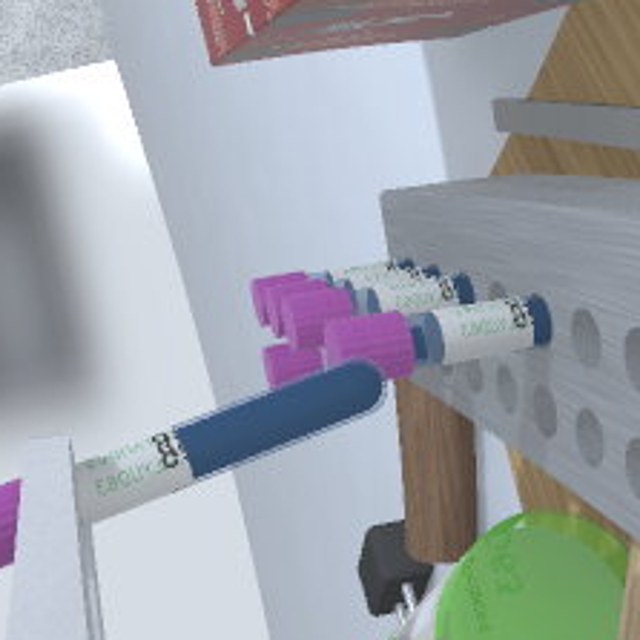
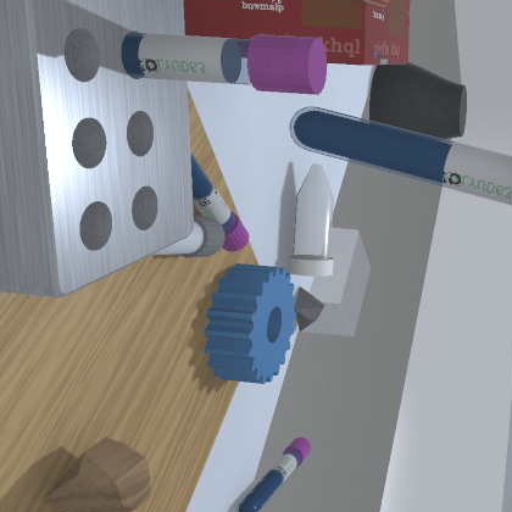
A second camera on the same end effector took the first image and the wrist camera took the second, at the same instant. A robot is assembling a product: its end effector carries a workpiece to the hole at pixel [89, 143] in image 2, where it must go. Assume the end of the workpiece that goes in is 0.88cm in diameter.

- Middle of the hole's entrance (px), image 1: [589, 437]
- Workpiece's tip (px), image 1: [383, 377]
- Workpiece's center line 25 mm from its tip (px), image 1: [235, 434]
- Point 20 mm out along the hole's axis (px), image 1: [481, 459]
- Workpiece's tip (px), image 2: [293, 123]
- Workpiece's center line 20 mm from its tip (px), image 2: [385, 147]
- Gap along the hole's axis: 33 mm
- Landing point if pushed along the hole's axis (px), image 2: [133, 112]
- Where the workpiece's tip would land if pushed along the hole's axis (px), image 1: [572, 344]

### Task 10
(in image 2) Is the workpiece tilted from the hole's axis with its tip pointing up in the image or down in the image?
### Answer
Up

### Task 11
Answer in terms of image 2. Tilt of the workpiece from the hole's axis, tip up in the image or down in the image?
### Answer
Up

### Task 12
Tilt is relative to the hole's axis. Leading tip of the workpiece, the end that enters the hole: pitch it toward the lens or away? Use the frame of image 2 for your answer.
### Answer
Toward the lens

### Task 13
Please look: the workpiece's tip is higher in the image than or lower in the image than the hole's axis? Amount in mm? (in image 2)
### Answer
6 mm higher

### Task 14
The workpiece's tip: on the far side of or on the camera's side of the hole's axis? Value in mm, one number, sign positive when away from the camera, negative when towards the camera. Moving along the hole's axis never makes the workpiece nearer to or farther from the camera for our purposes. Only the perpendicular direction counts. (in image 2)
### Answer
13

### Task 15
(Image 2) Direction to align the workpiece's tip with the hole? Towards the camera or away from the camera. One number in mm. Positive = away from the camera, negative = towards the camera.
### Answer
-13
